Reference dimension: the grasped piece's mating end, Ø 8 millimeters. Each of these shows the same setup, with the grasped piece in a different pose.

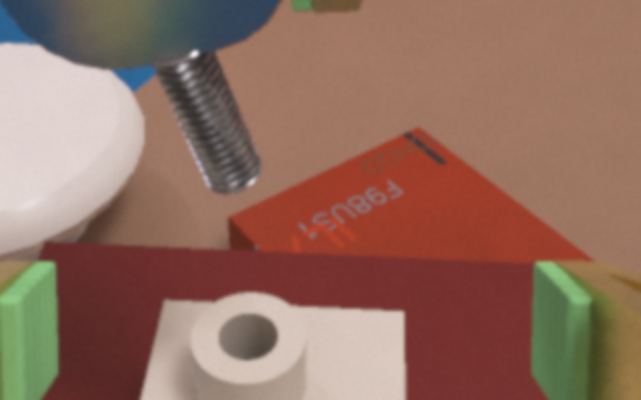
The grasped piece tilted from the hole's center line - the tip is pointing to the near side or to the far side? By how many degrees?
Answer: near side, 2°
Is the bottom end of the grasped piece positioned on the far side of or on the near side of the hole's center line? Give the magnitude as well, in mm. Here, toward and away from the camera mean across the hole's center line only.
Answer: far side, 2.3 mm

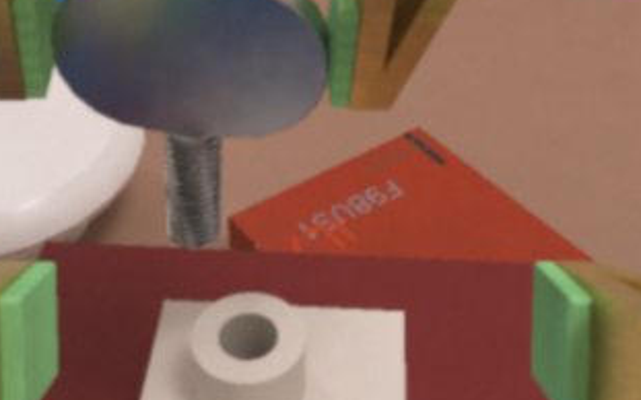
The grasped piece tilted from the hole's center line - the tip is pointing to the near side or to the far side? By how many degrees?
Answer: far side, 4°
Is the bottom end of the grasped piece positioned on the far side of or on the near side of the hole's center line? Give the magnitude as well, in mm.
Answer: far side, 7.9 mm

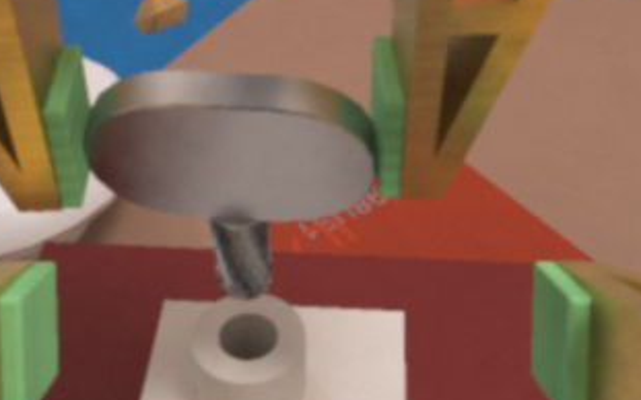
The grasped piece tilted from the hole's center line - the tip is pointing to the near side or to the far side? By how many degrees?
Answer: far side, 17°
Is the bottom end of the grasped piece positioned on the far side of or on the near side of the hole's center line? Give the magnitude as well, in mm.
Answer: far side, 2.2 mm

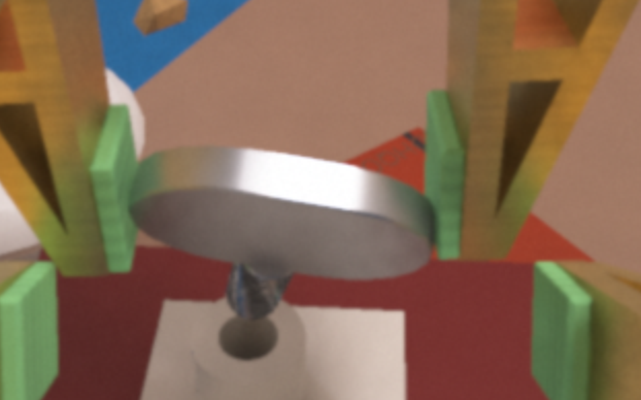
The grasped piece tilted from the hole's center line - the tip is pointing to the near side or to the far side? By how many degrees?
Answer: far side, 28°
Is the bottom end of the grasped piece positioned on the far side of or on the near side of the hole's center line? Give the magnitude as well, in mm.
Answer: near side, 1.0 mm

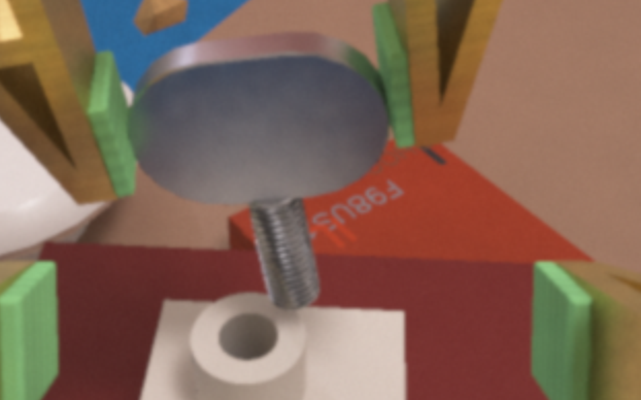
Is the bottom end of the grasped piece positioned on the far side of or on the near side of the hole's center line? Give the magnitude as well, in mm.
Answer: far side, 4.8 mm

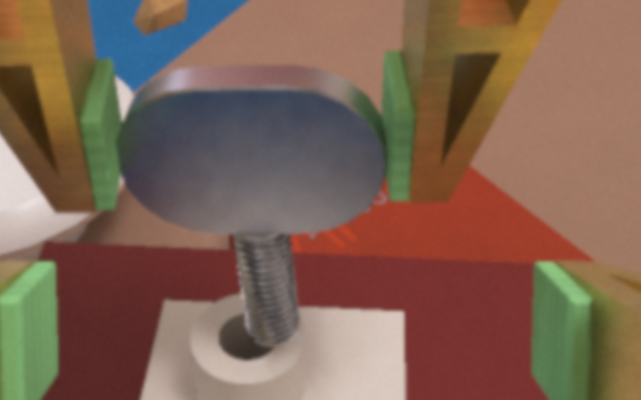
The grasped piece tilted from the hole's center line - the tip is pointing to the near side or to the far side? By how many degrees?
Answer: near side, 1°
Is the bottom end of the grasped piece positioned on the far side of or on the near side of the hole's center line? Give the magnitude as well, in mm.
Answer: near side, 0.9 mm

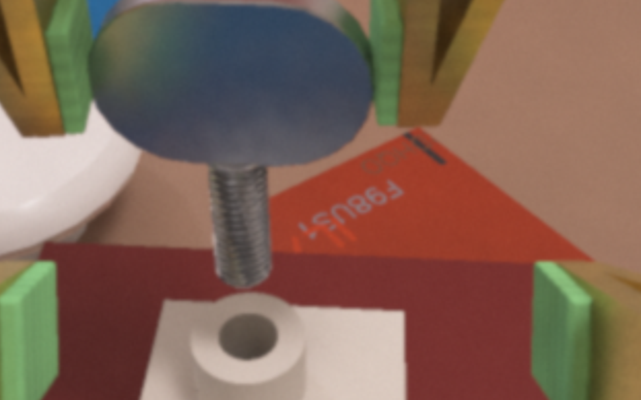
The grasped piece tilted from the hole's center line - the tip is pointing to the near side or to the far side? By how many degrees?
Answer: 0°
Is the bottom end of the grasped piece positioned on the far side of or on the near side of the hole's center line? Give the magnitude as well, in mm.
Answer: 0.0 mm

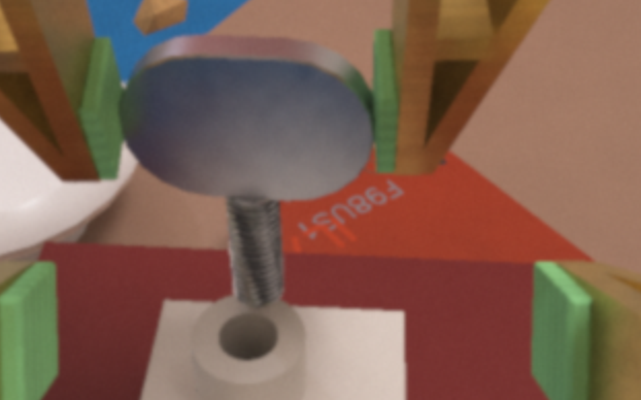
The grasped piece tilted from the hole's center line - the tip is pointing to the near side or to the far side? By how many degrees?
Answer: 0°
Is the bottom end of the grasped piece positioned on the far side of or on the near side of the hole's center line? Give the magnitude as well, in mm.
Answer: far side, 7.1 mm
